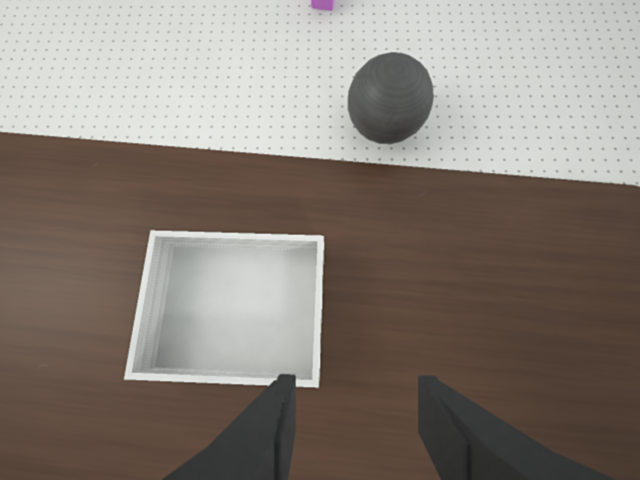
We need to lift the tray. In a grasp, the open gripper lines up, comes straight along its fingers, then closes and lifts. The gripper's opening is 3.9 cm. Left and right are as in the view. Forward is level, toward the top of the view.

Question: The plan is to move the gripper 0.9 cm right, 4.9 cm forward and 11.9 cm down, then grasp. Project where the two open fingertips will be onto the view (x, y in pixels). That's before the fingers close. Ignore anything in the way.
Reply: (325, 291) and (379, 291)

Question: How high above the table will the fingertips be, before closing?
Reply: 2.1 cm

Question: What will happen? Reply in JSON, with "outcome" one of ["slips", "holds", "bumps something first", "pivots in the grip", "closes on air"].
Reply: {"outcome": "bumps something first"}
